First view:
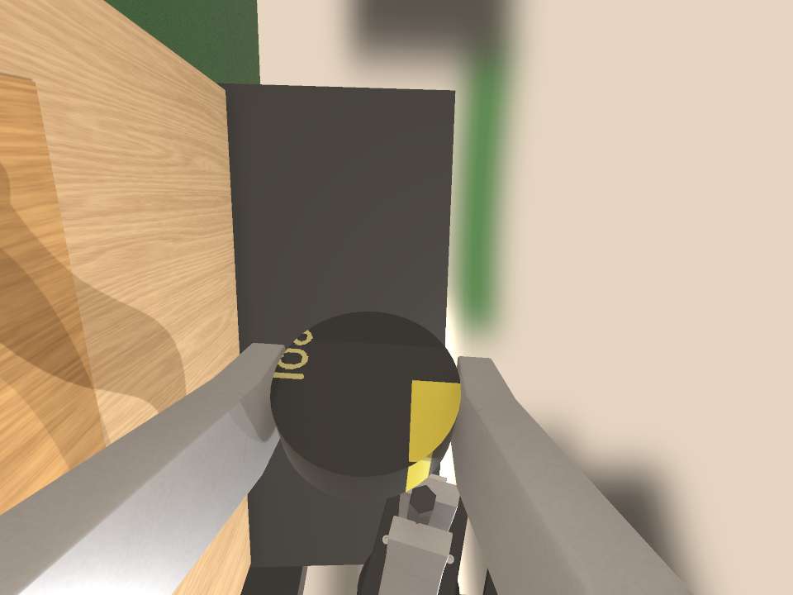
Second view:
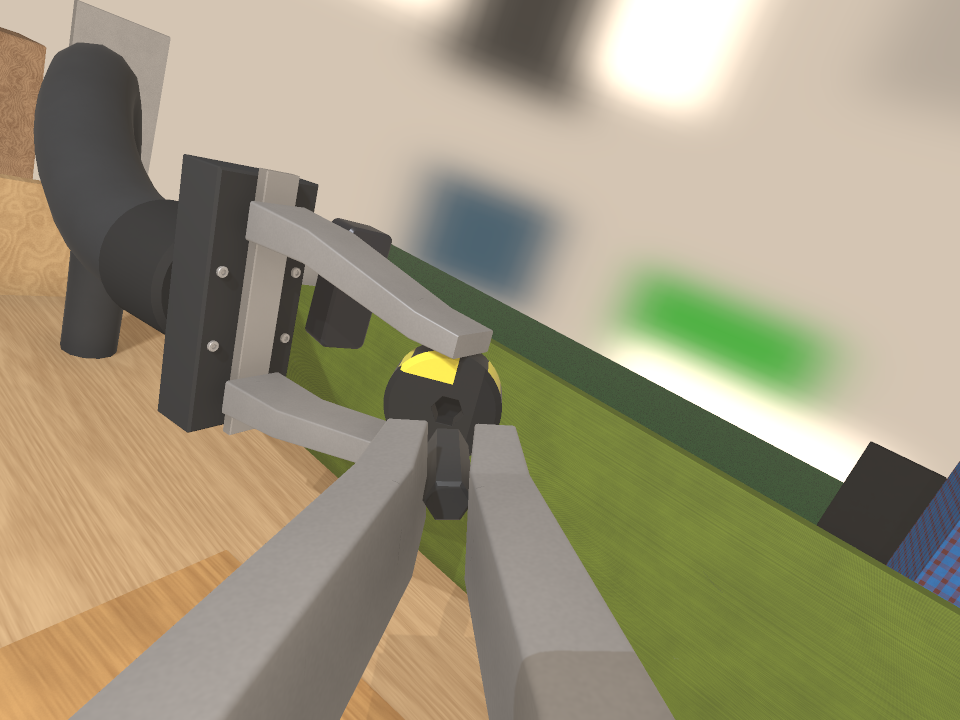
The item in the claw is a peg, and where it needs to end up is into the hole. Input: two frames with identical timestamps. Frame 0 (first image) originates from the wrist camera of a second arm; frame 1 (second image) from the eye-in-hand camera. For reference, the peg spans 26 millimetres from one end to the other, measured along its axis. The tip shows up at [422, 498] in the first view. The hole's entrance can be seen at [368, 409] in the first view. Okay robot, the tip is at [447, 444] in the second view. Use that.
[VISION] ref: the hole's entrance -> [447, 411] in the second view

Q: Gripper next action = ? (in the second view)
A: Swing the peg's back end 6° left, pivoting on its tip. Twist it 12° clockwise, as seen from its back end. Shift the peg 2.2 mm left and 18.6 mm away from the camera. Then slide it straight in.
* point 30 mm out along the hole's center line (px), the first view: [369, 458]
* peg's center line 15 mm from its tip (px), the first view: [420, 508]
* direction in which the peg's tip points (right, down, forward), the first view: [0.02, -0.60, -0.80]
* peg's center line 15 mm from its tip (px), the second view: [447, 474]
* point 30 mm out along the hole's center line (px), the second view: [438, 447]
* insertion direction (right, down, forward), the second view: [0.04, -0.29, 0.96]
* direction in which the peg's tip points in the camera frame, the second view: [-0.06, -0.31, 0.95]
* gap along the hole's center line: 64.9 mm
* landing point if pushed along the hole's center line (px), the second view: [464, 365]
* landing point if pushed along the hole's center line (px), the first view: [440, 408]
